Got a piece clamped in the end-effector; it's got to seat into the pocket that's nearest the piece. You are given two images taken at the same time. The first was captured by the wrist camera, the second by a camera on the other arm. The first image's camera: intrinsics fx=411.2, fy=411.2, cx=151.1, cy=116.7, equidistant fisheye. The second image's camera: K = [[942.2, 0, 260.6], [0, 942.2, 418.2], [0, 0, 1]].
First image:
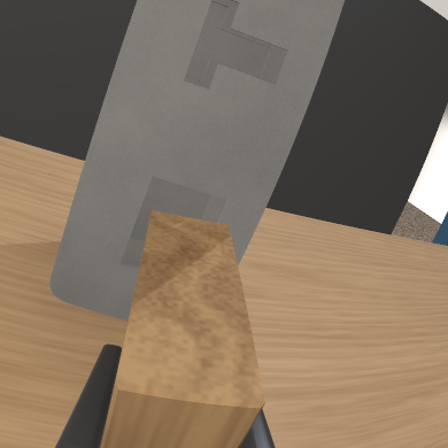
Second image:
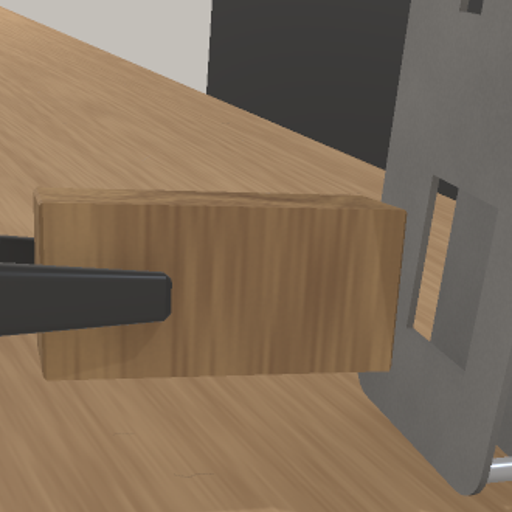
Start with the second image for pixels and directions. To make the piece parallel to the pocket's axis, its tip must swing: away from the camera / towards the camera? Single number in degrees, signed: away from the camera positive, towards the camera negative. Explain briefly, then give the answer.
If it were straight, the piece would be seen about 64° from end-on
It's seen about 67° from end-on
Its back end leans 67 - 64 = 3° away from the camera, so its tip points towards the camera
Answer: 3

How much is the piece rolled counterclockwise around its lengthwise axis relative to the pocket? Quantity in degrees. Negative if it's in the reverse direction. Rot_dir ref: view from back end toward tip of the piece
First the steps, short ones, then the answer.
Across its tip, its midline runs from [371, 352] to [385, 205]
Matched to the pocket, that would run from [367, 349] to [389, 207]
So it's rolled about 8° counterclockwise
Answer: 8

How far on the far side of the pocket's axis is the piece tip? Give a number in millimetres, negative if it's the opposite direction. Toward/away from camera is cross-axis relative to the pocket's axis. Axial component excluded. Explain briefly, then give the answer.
The second image: tip at [378, 281], pocket at [448, 274]
The first image: tip at [179, 262], pocket at [172, 234]
Let g be the gap along the axis, d the offset away from the second image's camera, and s the offset downward in the second image
s ≈ 1.0 mm
In the second image it looks 13.7 mm out along the axis: 0.86 g + 0.51 d = 13.7
In the first image it looks 1.2 mm across the axis (right is positive): -1.0 d - 0.06 s = 1.2
Solving: g = 16.7 mm, d = -1.3 mm
Answer: -1.3

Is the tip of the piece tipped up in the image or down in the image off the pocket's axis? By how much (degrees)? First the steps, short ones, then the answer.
Tip at [378, 281]
30 mm back along its center line: [231, 281]
If it were straight, that would be at [234, 284]
The difference has a component of 3.5 px up in the image
At about 5.32 px/mm, that's 3.5 / 5.32 = 0.7 mm
Its back end leans asin(0.7 / 30) = 1° that way, so its tip points down in the image
Answer: 1° down
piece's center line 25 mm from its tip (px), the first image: [176, 313]
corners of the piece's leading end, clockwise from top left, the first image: [153, 211], [226, 225], [201, 306], [135, 294]
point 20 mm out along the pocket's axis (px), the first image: [175, 265]
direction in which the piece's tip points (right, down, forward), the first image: [0.08, -0.18, 0.98]
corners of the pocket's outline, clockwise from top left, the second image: [432, 174], [498, 208], [463, 377], [406, 328]
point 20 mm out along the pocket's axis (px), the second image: [359, 276]
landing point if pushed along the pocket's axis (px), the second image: [451, 279]
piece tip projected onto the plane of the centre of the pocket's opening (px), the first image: [176, 236]
